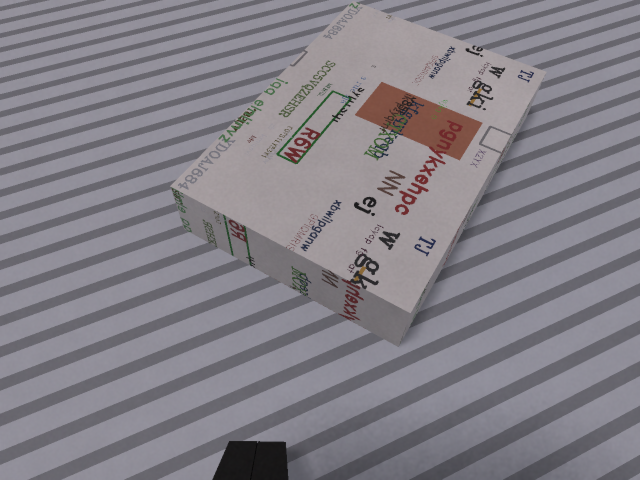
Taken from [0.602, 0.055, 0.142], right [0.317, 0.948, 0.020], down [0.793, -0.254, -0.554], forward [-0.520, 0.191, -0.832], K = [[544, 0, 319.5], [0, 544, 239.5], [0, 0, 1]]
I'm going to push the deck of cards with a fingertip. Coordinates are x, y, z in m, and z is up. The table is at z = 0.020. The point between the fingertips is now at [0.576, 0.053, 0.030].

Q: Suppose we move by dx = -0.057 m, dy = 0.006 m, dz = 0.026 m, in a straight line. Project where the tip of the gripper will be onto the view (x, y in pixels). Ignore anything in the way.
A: [207, 147]

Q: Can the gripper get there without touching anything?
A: Yes.

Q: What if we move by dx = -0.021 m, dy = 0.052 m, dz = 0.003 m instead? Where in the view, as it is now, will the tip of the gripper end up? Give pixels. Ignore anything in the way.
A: [453, 284]
